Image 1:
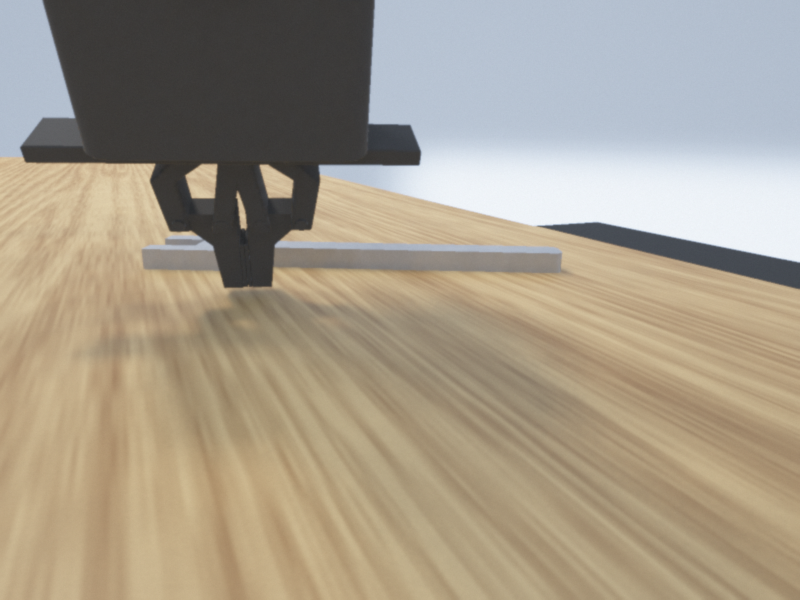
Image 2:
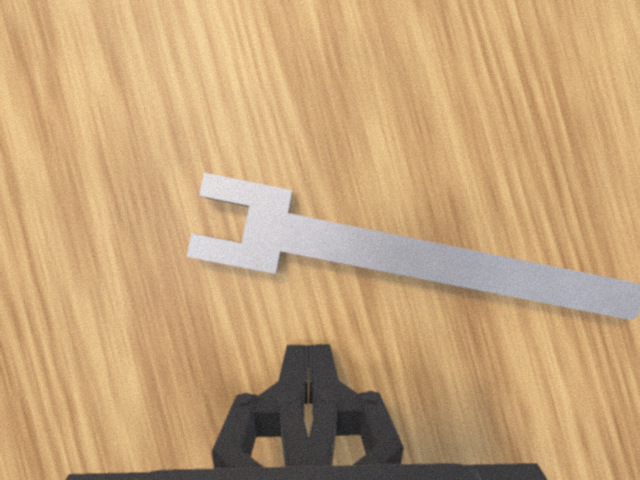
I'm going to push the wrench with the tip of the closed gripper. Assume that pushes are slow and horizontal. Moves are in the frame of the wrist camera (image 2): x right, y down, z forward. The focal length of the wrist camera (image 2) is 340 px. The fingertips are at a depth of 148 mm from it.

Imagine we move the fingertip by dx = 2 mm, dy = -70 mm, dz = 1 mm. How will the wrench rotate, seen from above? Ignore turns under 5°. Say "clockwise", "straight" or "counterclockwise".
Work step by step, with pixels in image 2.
The push goes from (308, 355) to (313, 195).
In image 2, it goes mostly up.
The center of mass is at (398, 255).
The push's line passes left of the center of mass.
Pushing up, left of the center of mass, turns it clockwise.
Answer: clockwise
